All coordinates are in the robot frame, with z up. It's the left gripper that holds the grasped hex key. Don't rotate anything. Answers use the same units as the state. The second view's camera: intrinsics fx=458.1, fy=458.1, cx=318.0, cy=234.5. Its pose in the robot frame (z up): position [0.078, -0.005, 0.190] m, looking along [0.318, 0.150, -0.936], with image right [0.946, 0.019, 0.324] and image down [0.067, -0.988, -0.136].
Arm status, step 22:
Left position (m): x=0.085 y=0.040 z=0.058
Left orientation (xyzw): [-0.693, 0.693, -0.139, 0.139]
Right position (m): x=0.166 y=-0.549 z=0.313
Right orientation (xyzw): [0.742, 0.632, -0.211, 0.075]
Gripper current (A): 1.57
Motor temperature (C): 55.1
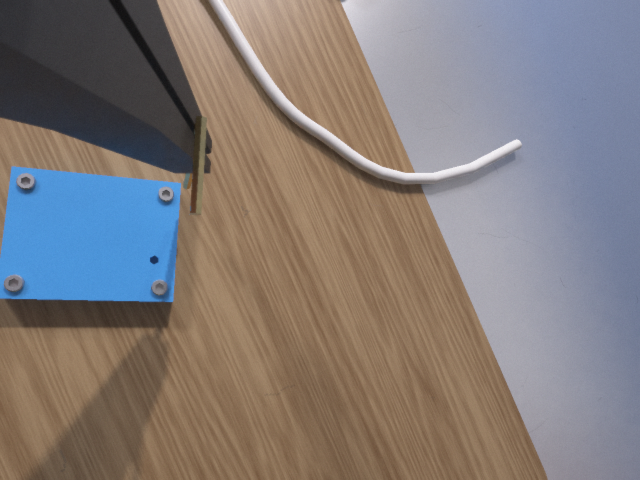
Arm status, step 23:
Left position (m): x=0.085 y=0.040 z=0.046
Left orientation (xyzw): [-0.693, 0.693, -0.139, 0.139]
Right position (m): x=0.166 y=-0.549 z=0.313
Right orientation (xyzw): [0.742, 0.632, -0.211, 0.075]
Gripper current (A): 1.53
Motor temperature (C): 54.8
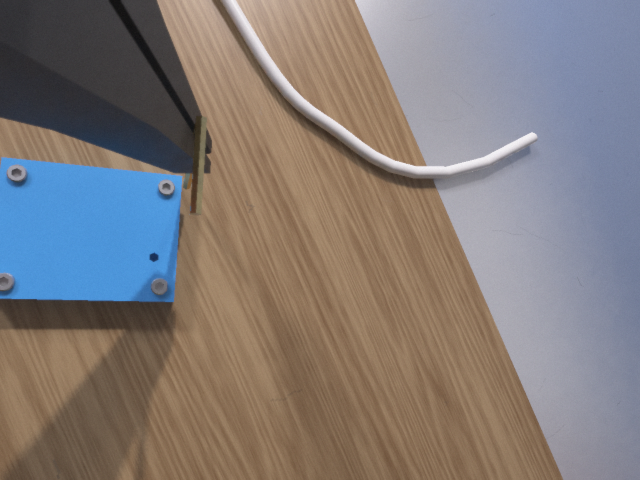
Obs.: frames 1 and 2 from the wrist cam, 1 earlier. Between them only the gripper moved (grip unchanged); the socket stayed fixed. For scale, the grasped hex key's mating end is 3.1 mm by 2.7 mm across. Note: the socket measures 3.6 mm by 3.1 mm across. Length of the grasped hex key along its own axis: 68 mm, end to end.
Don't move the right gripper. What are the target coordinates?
x=0.166 y=-0.549 z=0.313
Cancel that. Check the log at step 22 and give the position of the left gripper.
x=0.085 y=0.040 z=0.058
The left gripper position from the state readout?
x=0.085 y=0.040 z=0.046
